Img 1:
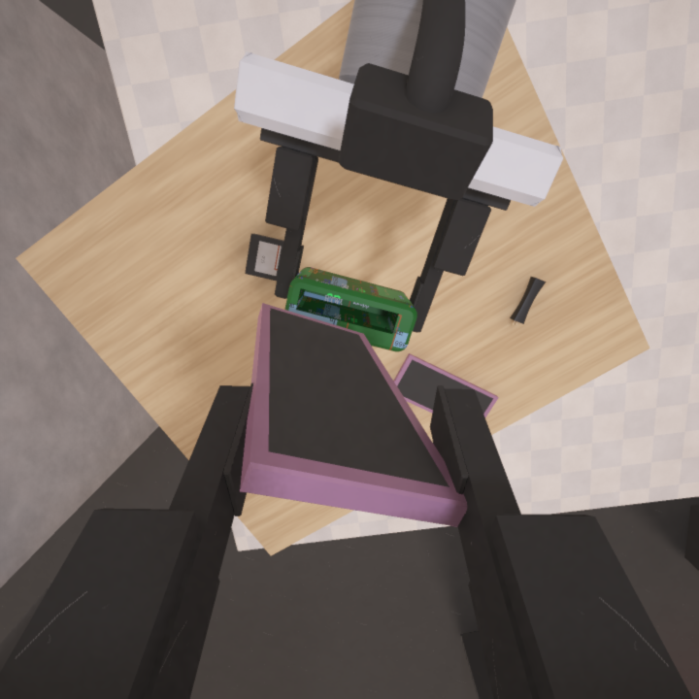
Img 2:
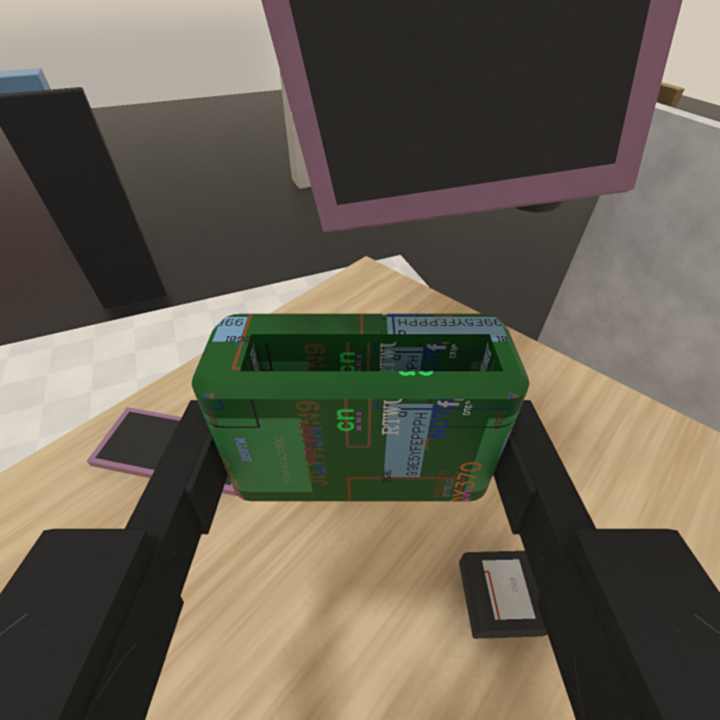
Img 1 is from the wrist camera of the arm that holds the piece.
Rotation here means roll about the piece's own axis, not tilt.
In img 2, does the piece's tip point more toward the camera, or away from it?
Away
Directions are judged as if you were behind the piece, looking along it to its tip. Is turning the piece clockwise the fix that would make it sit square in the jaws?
No
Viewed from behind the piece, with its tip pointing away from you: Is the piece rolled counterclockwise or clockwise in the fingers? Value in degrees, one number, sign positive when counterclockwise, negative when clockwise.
-20
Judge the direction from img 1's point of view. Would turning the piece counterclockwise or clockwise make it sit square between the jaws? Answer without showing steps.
Counterclockwise
